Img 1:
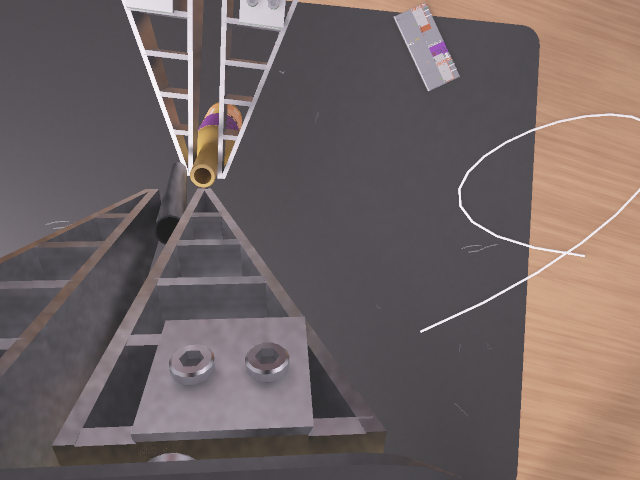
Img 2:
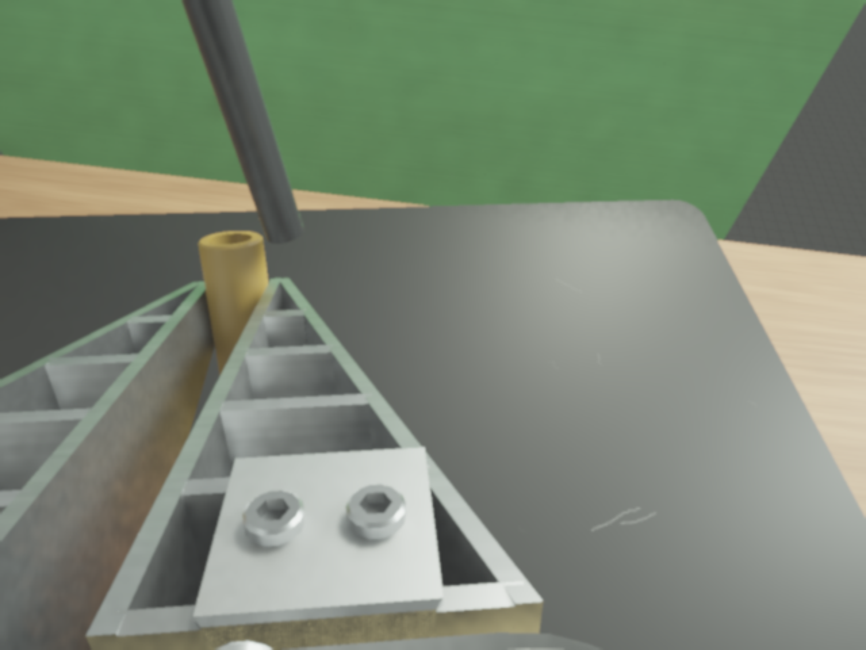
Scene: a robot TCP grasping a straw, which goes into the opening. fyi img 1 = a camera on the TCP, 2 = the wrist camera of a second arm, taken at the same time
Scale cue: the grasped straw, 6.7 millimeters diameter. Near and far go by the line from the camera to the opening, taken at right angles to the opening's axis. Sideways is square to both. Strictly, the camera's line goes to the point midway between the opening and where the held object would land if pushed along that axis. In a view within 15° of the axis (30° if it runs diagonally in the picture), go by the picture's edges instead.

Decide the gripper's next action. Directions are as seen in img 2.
Swing the straw's tail end 12 degrees right and 12 degrees to the far side, pivoting on its tip. Shift the straw 9.4 mm left and 3.9 mm to the far side. Then push it straight in.
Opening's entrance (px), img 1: (202, 176)
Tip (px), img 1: (178, 170)
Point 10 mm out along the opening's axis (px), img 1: (199, 184)
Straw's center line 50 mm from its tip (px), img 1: (176, 188)
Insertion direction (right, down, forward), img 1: [-0.07, -0.49, 0.87]
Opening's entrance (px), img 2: (230, 238)
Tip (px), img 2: (285, 233)
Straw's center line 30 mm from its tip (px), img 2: (225, 54)
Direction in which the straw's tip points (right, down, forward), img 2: [0.16, 0.77, 0.62]
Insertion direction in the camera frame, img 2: [0.02, 0.92, 0.40]
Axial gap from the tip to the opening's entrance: 1.1 mm
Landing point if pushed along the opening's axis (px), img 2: (286, 239)
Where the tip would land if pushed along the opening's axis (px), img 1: (179, 169)
